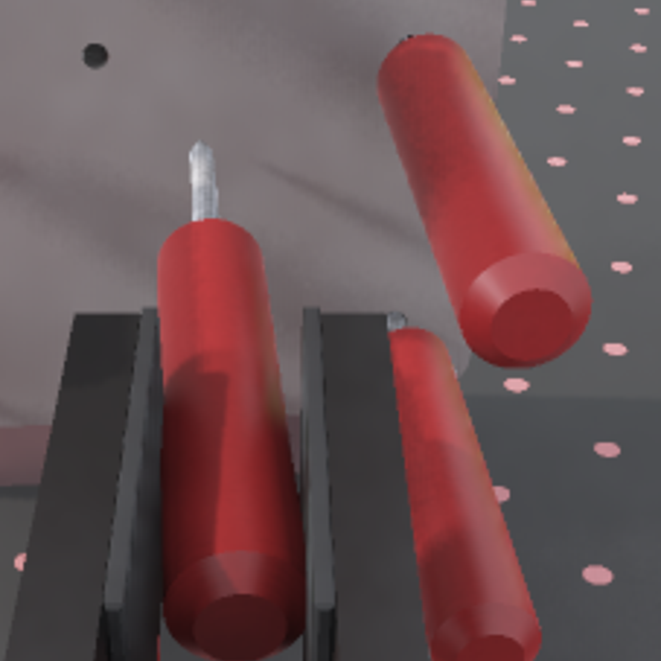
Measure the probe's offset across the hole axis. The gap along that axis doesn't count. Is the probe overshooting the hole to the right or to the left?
right

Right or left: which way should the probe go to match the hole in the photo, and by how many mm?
Left, 11.6 mm

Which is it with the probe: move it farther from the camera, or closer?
Move it closer to the camera, 8.8 mm.
